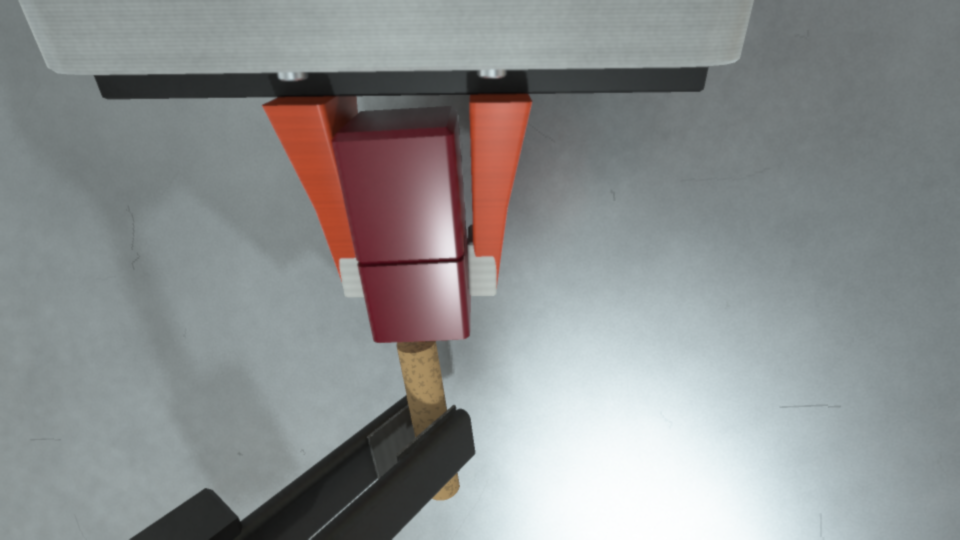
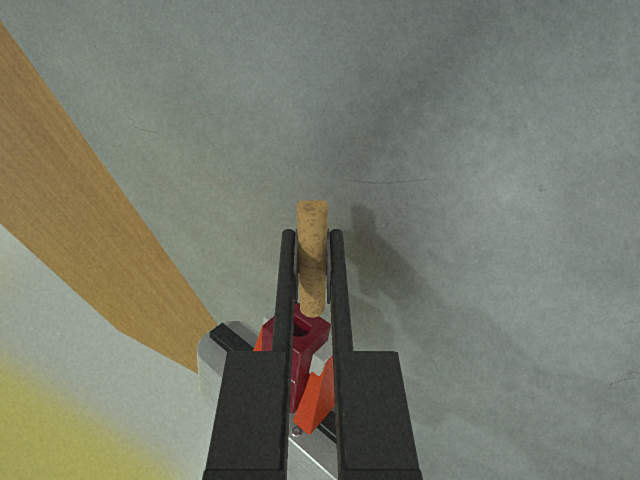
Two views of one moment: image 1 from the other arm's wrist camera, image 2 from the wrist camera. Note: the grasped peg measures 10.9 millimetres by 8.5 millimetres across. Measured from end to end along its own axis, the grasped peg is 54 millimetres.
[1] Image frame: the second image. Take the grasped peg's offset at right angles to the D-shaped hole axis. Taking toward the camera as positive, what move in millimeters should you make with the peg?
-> 0.8 mm
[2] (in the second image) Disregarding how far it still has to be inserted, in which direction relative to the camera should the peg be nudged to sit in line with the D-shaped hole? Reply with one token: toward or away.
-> toward
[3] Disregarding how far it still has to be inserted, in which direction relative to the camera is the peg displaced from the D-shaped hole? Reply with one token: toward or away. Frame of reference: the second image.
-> away
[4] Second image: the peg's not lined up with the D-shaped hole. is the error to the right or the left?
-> to the right
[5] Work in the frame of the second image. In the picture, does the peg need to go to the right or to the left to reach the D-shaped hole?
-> It needs to go to the left.
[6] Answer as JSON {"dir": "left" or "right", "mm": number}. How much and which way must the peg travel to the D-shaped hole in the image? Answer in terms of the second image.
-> {"dir": "left", "mm": 5.6}
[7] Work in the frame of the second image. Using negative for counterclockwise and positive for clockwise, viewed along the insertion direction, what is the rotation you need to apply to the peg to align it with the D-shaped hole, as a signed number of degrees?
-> +38°
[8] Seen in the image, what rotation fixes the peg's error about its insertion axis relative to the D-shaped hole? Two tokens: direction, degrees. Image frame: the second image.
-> clockwise 38
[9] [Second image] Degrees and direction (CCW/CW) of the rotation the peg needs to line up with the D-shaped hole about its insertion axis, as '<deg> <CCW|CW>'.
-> 38 CW
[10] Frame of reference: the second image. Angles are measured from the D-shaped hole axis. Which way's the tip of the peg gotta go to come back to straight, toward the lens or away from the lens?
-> Toward
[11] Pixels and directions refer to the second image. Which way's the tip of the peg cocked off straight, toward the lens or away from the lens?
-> Away
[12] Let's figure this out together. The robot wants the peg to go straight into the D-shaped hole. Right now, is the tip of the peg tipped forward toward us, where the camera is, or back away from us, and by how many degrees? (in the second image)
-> Back away from us, 4 degrees.
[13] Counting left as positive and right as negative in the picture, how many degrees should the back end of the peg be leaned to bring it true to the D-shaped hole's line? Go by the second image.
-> -6°
